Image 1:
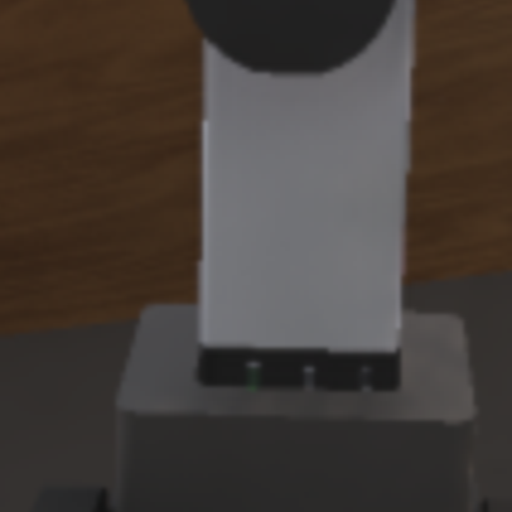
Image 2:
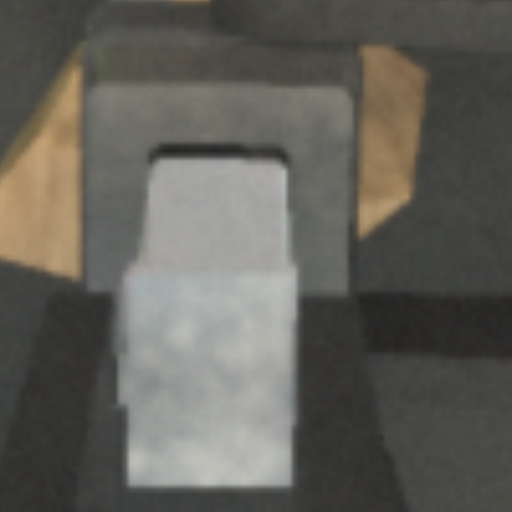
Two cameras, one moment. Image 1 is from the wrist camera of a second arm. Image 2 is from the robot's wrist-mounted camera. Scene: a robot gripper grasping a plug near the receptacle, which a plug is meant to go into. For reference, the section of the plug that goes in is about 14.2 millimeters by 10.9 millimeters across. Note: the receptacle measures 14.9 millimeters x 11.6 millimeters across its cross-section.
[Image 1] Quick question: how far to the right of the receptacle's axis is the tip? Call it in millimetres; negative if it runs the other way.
0.0
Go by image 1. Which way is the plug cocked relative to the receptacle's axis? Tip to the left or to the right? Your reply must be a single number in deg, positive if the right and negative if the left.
0
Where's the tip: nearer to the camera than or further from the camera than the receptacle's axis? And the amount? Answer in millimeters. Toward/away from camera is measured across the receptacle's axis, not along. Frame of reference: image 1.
0.0 mm
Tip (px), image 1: (301, 325)
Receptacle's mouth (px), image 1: (300, 359)
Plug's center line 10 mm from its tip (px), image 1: (305, 195)
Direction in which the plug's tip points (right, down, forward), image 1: [-0.05, 0.96, 0.29]
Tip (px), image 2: (217, 241)
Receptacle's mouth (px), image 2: (218, 230)
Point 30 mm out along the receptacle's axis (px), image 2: (212, 374)
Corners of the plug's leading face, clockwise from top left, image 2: (151, 157), (286, 159), (282, 323), (150, 322)
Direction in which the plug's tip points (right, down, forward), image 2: [-0.05, -0.23, 0.97]
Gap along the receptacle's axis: 2.7 mm
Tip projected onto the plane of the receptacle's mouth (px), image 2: (218, 230)
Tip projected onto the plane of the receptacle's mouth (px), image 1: (300, 359)
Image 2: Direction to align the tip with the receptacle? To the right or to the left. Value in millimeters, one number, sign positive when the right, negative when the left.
0.0
